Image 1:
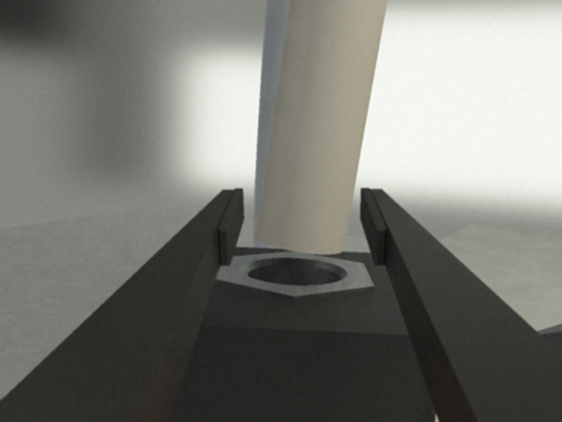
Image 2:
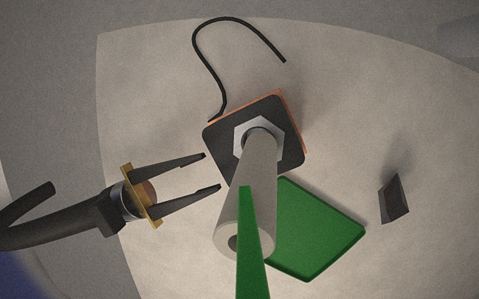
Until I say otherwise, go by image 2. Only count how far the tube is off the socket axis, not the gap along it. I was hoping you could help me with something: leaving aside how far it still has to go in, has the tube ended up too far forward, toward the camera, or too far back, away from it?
forward

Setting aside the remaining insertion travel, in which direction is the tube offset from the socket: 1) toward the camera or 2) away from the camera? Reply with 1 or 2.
1

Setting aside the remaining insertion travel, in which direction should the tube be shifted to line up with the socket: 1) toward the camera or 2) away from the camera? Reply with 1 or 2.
2

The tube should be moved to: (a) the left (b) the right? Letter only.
a

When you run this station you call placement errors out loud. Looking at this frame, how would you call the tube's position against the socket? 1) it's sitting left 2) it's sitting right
2

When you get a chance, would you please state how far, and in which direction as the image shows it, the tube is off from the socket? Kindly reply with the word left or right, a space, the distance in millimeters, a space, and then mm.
right 3.3 mm

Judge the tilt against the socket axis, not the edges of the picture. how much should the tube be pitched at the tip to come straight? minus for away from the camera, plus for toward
-5°

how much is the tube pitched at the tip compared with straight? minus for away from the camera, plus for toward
+5°

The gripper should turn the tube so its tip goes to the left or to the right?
So the tip goes to the right.
